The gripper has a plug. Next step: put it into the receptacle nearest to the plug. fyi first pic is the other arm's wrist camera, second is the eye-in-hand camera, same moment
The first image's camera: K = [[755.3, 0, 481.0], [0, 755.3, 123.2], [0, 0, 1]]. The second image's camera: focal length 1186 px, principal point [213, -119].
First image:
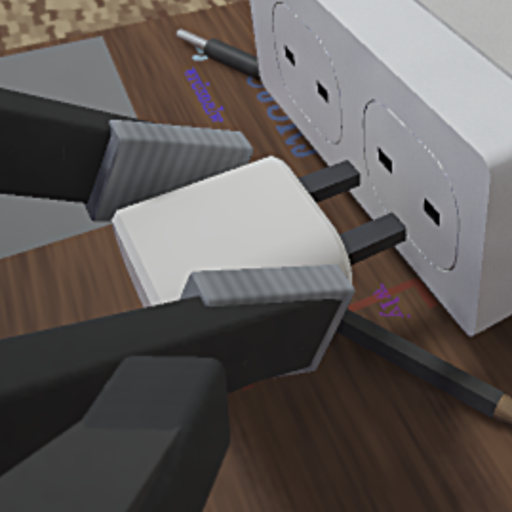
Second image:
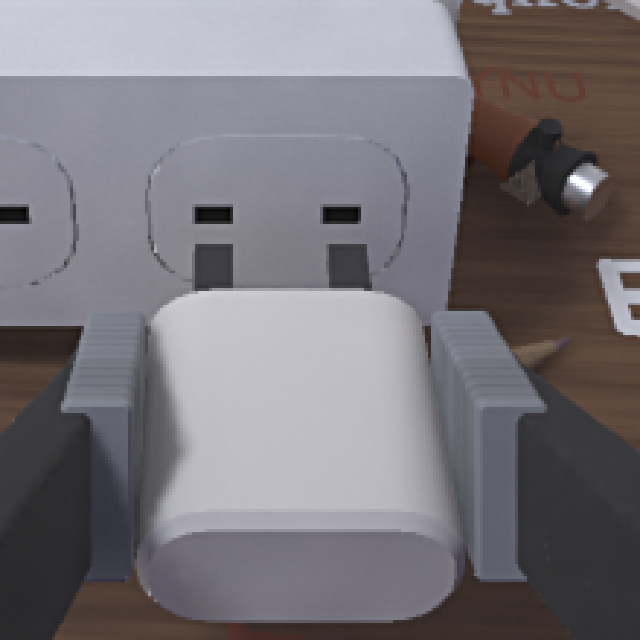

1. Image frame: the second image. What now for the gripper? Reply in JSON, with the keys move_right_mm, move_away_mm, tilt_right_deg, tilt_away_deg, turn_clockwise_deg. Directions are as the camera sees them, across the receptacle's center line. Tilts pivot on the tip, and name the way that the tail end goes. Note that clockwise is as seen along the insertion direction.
{"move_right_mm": 0.0, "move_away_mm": 0.0, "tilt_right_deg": 0, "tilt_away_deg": 0, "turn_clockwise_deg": 0}
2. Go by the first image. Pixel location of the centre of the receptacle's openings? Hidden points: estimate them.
[407, 185]
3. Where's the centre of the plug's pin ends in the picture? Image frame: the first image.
[377, 197]
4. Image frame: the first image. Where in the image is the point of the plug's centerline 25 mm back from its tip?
[279, 238]
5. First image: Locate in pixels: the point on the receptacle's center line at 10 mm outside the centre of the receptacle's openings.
[371, 200]
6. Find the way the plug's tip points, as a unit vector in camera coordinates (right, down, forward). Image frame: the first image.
[0.81, -0.31, 0.50]
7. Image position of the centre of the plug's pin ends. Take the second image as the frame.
[279, 251]
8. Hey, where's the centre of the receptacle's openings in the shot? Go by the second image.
[277, 214]
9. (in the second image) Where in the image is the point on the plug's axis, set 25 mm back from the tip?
[287, 377]
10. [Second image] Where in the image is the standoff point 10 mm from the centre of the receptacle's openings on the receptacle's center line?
[280, 258]
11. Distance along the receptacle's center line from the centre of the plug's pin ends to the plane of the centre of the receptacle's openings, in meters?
0.0085 m
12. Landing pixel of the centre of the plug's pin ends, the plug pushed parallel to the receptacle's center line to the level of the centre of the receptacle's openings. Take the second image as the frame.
[277, 214]
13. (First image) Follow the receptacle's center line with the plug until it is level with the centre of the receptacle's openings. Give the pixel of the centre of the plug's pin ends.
[407, 185]
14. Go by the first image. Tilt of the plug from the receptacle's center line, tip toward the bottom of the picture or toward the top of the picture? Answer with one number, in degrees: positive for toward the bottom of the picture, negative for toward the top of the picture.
0
